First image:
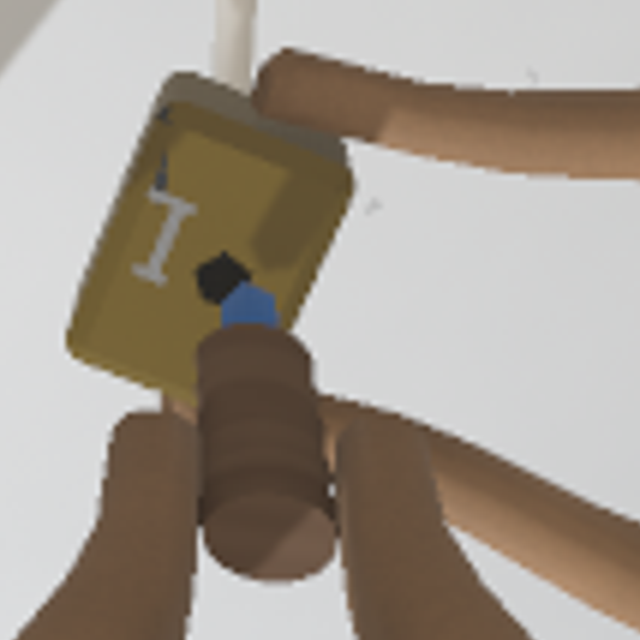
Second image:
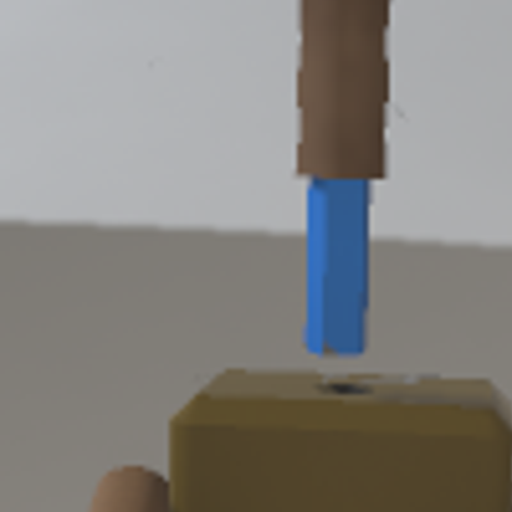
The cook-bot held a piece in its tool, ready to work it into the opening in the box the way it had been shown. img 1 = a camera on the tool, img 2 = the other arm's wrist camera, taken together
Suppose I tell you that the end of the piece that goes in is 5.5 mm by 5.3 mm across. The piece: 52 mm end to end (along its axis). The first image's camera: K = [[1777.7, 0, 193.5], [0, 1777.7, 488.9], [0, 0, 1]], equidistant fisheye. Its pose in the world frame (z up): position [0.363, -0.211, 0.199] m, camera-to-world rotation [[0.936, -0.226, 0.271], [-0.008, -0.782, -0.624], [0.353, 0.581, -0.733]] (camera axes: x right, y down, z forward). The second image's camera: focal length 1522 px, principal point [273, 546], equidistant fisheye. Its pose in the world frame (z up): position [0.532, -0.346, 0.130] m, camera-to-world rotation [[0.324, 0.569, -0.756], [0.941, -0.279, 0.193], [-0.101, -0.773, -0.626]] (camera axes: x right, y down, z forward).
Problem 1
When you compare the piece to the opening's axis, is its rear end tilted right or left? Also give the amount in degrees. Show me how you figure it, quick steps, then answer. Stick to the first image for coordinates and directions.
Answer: Tip at [248, 307]
50 mm back along its center line: [269, 526]
If it were straight, that would be at [255, 520]
The difference has a component of 14.6 px right
At about 13.16 px/mm, that's 14.6 / 13.16 = 1.1 mm
Its rear end leans asin(1.1 / 50) = 1° that way, so its tip points left
=> Right, 1°

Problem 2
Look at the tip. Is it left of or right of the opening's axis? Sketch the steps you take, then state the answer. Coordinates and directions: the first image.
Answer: Tip at [248, 307], opening at [222, 280]
Gap along the axis ≈ 3.7 mm
Pushed straight in, it lands at [248, 295]
Its miss has a component of 25.6 px right
Scale that way ≈ 9.65 px/mm
Offset = 25.6 / 9.65 = 2.7 mm
=> Right

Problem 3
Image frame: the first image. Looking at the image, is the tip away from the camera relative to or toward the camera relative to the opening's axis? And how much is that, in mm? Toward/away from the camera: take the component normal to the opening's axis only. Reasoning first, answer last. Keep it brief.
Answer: The first image: tip at [248, 307], opening at [222, 280]
The second image: tip at [337, 352], opening at [344, 389]
Let g be the gap along the axis, d the offset away from the first image's camera, and s the offset to the right in the first image
s ≈ 2.6 mm
In the first image it looks 2.7 mm out along the axis: 0.31 g + 0.95 d - 0.02 s = 2.7
In the second image it looks 3.2 mm out along the axis: 0.99 g - 0.05 d - 0.14 s = 3.2
Solving: g = 3.7 mm, d = 1.7 mm
=> Away, 1.7 mm

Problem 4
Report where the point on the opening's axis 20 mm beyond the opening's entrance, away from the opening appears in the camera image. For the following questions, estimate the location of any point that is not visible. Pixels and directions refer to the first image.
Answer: [221, 346]

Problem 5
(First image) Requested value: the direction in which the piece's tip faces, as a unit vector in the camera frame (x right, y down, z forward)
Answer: [0.00, -0.43, 0.90]

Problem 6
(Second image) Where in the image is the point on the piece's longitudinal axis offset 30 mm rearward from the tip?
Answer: [344, 15]

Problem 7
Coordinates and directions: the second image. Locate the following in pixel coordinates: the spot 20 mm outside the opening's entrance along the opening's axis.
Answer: [350, 170]

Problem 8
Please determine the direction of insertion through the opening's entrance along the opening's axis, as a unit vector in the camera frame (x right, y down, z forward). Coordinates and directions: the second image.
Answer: [-0.02, 0.97, 0.25]

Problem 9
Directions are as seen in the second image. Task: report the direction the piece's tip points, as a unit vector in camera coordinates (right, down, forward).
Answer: [-0.01, 0.96, 0.27]

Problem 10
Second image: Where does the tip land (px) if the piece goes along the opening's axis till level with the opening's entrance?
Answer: [336, 393]
